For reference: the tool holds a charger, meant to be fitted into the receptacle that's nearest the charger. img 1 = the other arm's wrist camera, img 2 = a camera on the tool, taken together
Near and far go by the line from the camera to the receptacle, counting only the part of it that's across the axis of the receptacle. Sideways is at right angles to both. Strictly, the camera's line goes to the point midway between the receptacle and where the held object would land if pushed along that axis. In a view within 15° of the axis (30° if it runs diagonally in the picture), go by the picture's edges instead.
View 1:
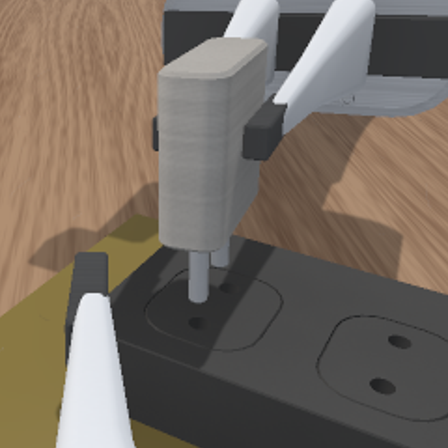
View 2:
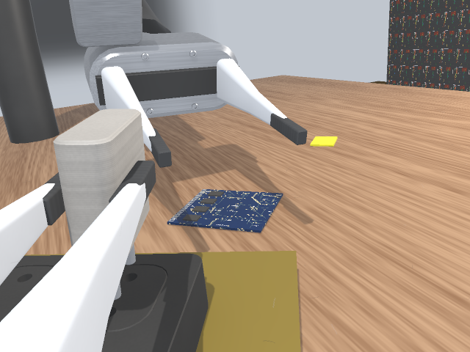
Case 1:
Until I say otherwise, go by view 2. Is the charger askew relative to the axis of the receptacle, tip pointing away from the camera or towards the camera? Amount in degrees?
3° away

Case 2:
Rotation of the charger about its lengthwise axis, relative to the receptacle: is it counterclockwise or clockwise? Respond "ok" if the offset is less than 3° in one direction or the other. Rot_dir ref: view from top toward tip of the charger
Counterclockwise

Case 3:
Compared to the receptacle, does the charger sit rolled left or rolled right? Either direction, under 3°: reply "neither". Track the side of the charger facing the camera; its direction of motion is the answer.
Right

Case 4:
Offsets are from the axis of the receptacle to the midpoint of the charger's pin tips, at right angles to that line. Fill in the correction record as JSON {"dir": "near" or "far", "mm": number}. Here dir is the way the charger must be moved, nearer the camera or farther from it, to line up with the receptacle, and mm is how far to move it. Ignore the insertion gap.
{"dir": "far", "mm": 1.0}

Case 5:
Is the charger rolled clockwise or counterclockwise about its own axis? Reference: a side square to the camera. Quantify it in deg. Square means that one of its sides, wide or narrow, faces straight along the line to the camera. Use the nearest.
19° clockwise

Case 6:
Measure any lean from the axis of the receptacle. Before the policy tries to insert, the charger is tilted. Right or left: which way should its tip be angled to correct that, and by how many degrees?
Right, 4 degrees

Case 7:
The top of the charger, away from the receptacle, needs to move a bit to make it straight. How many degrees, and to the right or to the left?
4° to the left

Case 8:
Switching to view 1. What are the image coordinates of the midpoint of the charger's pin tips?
(209, 281)

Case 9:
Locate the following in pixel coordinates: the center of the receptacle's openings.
(215, 305)

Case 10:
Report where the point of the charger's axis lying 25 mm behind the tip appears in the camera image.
(212, 184)

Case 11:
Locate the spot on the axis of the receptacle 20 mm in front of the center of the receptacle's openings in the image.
(225, 232)

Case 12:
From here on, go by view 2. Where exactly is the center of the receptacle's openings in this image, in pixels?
(119, 293)

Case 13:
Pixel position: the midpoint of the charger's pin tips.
(122, 278)

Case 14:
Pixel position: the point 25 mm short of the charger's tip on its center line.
(114, 211)

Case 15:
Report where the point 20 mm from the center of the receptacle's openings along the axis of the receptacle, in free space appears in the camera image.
(107, 242)

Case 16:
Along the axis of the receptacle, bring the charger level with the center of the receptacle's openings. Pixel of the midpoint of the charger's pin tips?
(125, 293)

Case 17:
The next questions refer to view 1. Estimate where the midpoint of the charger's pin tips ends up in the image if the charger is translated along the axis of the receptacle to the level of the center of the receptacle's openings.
(206, 302)
